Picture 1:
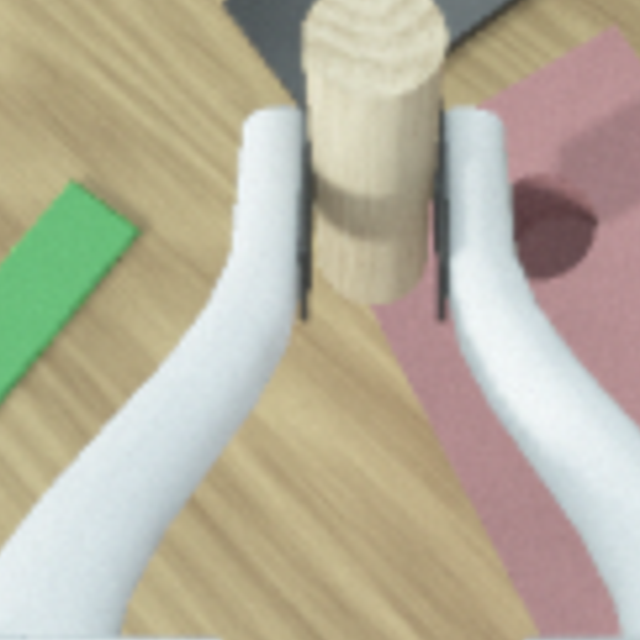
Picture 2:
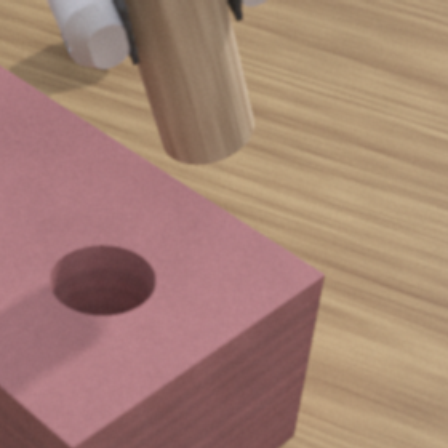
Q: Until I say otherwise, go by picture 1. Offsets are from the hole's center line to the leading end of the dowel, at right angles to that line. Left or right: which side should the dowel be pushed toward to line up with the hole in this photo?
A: right
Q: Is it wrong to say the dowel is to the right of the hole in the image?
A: Yes
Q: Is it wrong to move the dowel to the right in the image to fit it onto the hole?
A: No
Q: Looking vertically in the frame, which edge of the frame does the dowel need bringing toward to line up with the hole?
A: The top edge
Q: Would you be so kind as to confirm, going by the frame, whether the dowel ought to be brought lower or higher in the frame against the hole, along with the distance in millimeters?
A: Higher, 6.8 mm
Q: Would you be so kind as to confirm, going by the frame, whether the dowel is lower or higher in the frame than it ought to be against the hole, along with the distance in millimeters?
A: Lower, 6.8 mm
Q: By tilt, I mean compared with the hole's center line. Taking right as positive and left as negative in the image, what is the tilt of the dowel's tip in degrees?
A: -17°
